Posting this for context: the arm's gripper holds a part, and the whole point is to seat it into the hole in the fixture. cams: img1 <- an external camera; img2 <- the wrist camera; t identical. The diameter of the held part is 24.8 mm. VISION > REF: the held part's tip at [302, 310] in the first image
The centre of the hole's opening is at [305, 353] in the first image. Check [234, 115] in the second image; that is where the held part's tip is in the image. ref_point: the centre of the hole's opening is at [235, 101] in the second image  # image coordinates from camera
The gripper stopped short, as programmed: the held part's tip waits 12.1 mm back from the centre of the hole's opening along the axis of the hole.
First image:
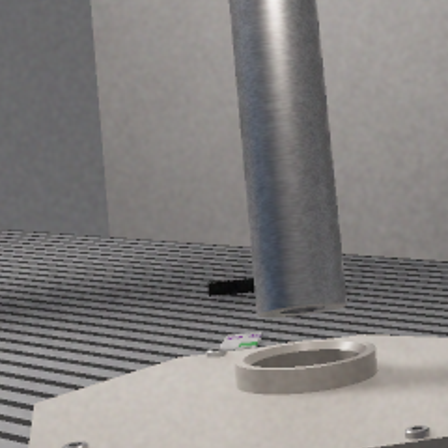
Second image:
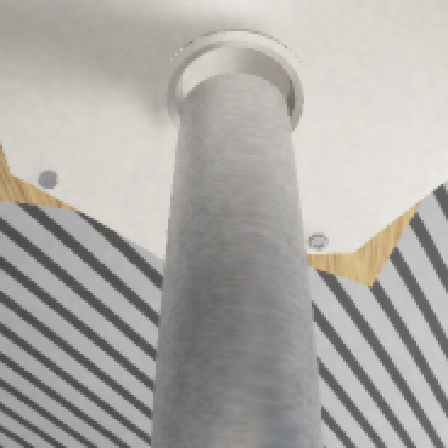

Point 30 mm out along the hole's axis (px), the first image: [297, 247]
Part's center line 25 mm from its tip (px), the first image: [294, 222]
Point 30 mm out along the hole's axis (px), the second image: [234, 131]
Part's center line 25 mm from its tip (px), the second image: [235, 173]
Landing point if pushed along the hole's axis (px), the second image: [235, 104]
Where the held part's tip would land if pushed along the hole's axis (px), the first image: [305, 353]

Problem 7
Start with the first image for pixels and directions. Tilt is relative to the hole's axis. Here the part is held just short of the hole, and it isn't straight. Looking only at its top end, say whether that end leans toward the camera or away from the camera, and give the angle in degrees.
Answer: Away from the camera, 16°

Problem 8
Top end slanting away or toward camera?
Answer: away

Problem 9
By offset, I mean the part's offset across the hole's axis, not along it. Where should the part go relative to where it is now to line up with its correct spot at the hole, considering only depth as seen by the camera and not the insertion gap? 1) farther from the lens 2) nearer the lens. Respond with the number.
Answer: 2

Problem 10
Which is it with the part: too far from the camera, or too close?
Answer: Too far from the camera, 1.1 mm.

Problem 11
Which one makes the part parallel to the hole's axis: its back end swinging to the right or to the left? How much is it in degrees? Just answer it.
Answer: 1° right

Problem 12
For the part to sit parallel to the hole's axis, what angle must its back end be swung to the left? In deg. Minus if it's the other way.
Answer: -1
